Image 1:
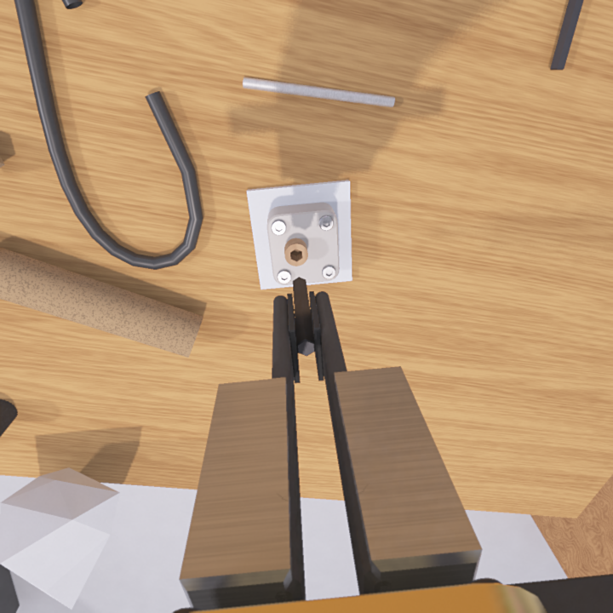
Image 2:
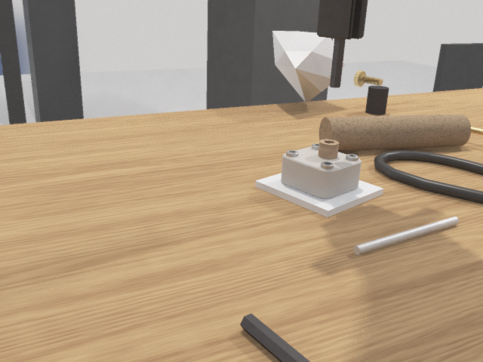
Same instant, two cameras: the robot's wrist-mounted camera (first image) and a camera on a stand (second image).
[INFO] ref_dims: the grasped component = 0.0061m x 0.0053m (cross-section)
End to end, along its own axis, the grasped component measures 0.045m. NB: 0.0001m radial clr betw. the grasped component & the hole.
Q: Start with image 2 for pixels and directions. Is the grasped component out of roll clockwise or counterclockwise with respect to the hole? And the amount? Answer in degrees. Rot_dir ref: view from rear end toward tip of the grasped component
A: 0 degrees
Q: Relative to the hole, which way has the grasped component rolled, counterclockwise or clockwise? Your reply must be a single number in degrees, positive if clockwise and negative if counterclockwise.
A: 0
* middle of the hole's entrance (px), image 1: x=296, y=255
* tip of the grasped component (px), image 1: x=299, y=283
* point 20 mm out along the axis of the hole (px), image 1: x=298, y=272
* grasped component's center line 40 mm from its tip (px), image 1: x=305, y=339
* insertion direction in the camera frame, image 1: [-0.05, -0.48, 0.87]
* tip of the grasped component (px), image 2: x=334, y=87
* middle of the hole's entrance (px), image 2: x=329, y=142
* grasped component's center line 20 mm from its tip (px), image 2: x=339, y=48
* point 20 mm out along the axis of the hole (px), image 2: x=332, y=106
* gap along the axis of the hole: 30.4 mm
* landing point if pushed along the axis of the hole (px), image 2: x=329, y=142
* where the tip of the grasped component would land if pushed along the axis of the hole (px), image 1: x=296, y=255
